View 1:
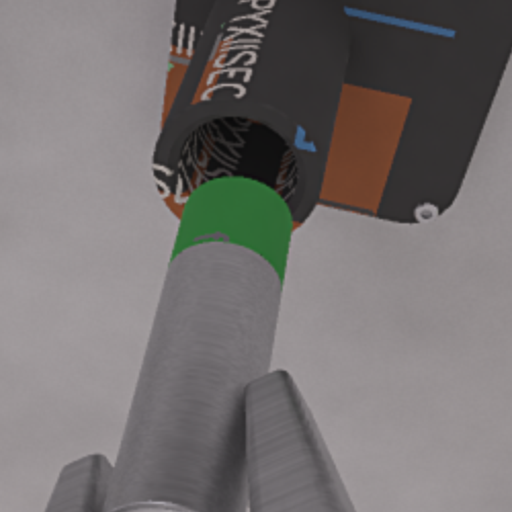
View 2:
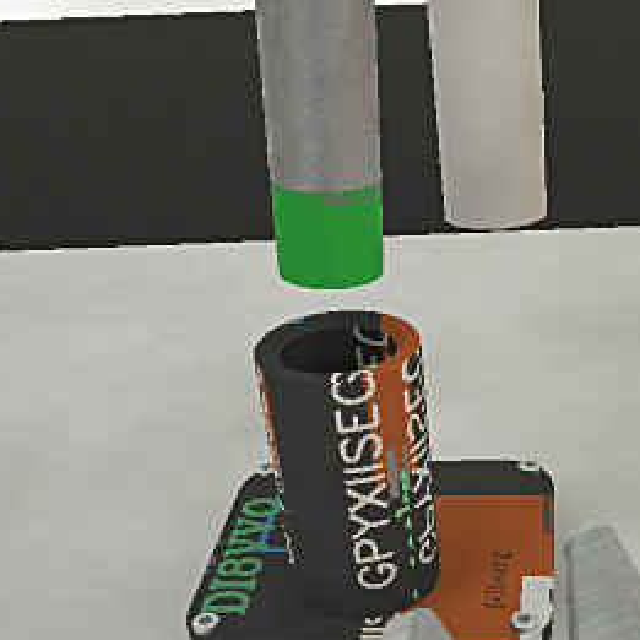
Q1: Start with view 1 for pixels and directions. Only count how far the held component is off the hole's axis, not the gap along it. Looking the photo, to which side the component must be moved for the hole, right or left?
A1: Left

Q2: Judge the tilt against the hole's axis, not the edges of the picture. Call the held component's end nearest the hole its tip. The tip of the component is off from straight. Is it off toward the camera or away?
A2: toward

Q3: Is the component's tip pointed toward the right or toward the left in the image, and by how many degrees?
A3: Toward the left, 3°

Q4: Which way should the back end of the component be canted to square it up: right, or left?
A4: It should be canted left.

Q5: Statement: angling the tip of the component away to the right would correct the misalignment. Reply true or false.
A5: true
